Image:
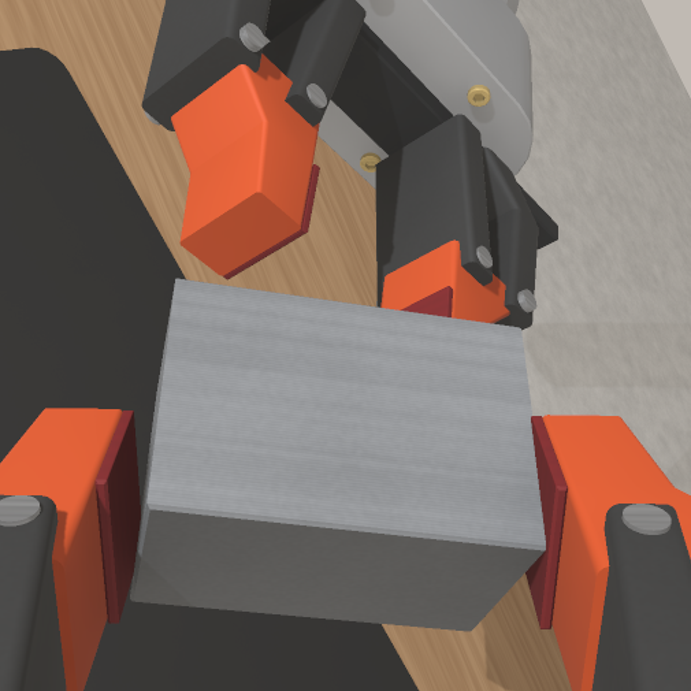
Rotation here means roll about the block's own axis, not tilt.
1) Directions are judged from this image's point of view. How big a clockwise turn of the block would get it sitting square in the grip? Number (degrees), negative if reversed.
-12
